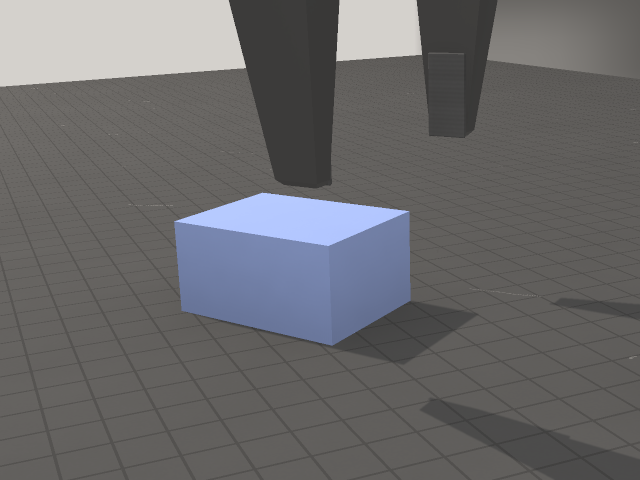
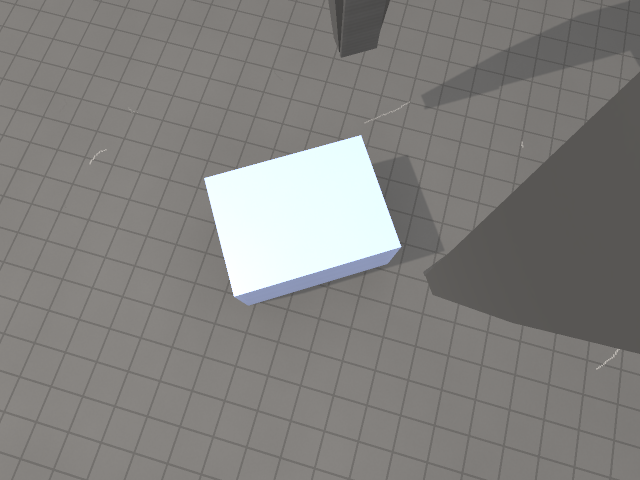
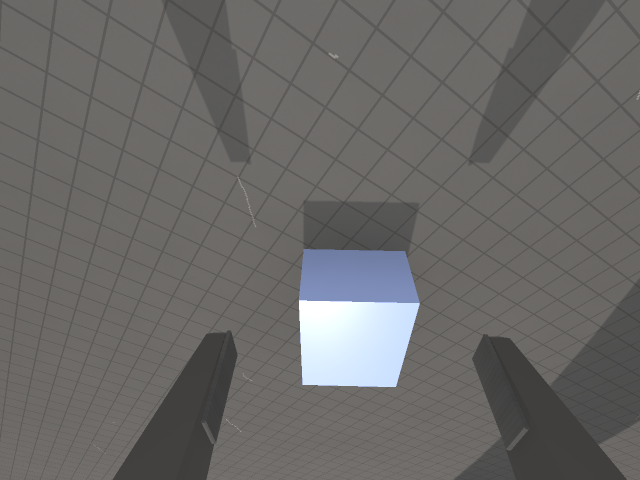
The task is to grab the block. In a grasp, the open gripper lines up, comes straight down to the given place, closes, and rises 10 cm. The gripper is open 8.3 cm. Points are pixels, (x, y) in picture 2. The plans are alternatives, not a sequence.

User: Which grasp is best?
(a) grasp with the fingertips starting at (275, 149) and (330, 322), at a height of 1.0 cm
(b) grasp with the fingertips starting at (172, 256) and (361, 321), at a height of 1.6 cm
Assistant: (a)

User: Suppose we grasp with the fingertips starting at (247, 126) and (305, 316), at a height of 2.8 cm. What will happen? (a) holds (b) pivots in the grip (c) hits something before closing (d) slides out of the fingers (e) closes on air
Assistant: a

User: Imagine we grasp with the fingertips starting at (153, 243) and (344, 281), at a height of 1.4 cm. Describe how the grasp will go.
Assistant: A finger hits the block on the way in.
